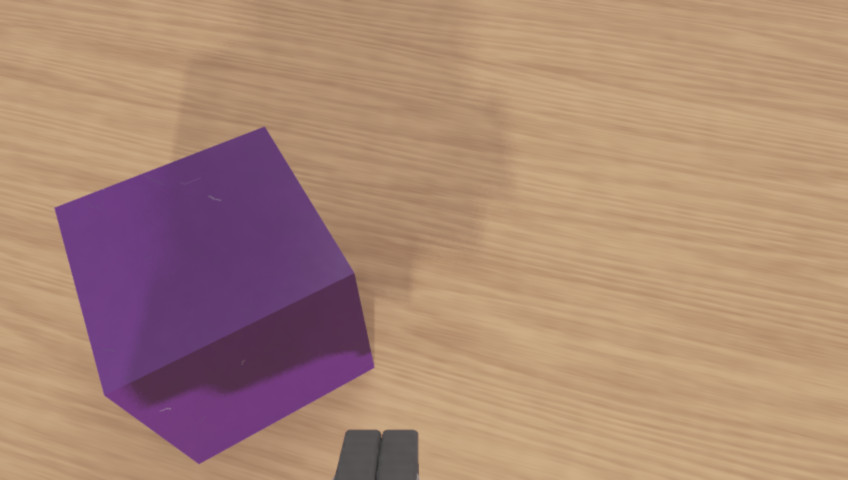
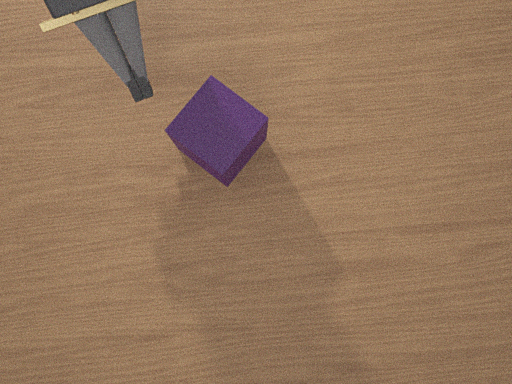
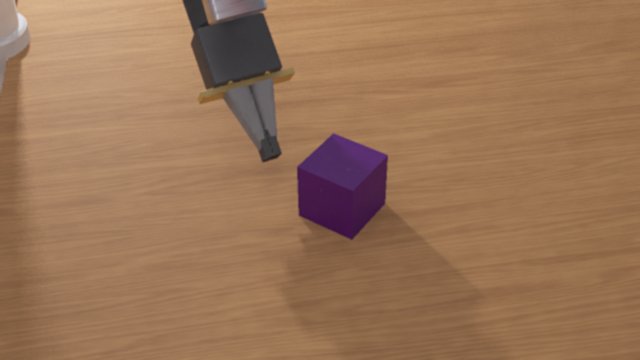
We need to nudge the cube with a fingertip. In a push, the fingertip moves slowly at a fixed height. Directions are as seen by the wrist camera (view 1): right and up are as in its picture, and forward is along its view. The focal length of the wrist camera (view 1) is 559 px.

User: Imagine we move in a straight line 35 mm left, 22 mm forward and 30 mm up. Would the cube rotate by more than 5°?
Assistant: No.
